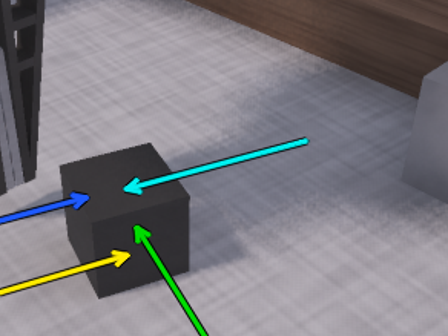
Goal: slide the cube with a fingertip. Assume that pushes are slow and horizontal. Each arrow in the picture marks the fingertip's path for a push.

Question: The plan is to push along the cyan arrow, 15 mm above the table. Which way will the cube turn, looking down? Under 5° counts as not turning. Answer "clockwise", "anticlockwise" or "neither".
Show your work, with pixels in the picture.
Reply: The push goes from [305, 141] to [126, 189].
In the picture, it goes mostly left.
The center of mass is at [125, 219]. Projected to the push's height, it's at [124, 201].
The push's line passes above the center of mass.
Pushing left, above the center of mass, turns it counterclockwise.
Answer: anticlockwise
